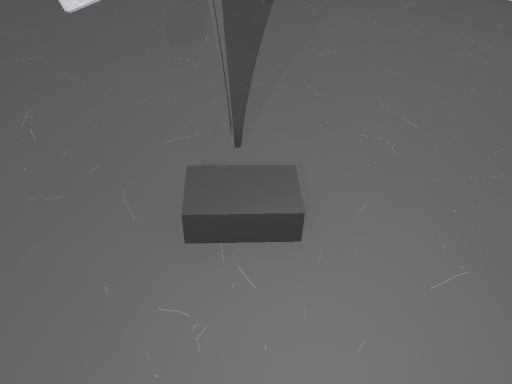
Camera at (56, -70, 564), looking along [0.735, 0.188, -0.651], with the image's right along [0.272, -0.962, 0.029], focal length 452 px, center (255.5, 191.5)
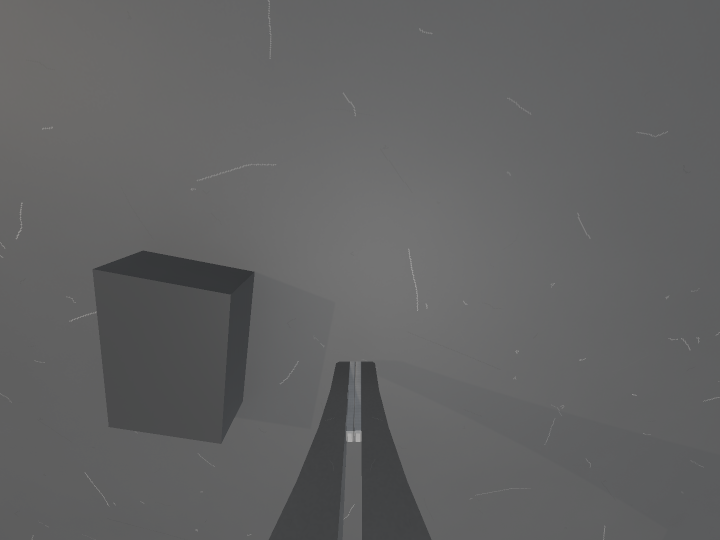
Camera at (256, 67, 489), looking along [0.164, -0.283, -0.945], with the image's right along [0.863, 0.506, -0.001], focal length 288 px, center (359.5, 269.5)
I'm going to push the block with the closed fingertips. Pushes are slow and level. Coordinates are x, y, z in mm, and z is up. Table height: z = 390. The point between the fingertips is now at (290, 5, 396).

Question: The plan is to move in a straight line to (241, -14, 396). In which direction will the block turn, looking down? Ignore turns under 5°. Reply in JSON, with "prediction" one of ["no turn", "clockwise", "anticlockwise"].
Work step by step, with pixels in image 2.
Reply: The push goes from (355, 364) to (216, 346).
In image 2, it goes mostly left.
The center of mass is at (182, 348). Projected to the push's height, it's at (188, 342).
The push's line passes through the center of mass.
Pushing left, through the center of mass, slides it with almost no turn.
Answer: {"prediction": "no turn"}
